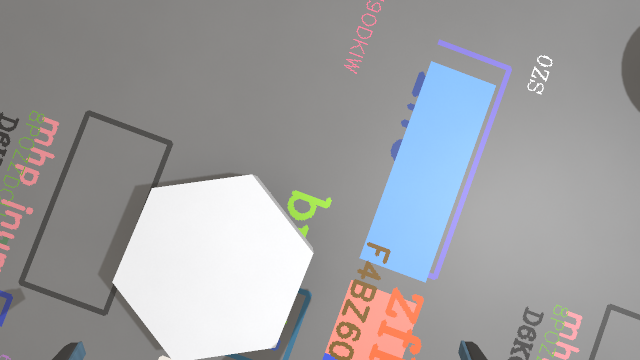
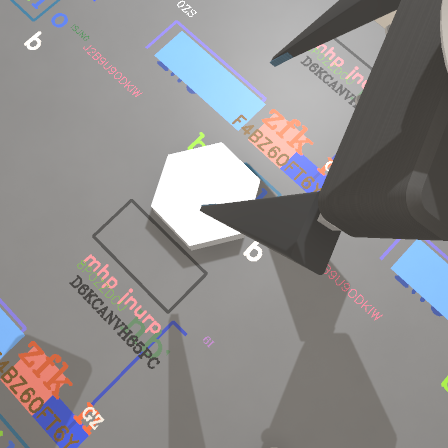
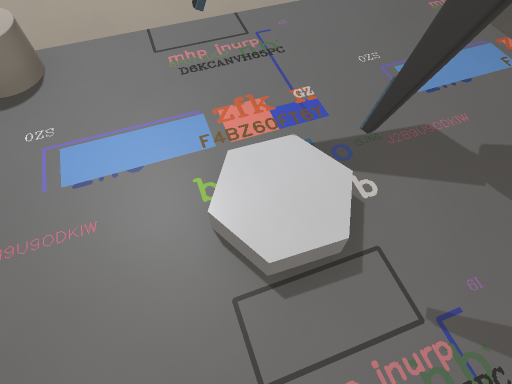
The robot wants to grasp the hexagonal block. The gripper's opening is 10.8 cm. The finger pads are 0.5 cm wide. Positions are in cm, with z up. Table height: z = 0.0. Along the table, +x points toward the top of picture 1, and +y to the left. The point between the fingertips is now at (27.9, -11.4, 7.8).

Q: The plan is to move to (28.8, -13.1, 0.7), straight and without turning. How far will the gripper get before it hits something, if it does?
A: About 6.0 cm

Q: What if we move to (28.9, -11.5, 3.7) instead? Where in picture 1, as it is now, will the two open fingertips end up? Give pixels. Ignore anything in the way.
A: (141, 281) and (424, 281)

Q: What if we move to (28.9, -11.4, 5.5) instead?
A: (120, 293) and (435, 293)

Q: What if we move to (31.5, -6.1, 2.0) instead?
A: (28, 211) and (287, 212)
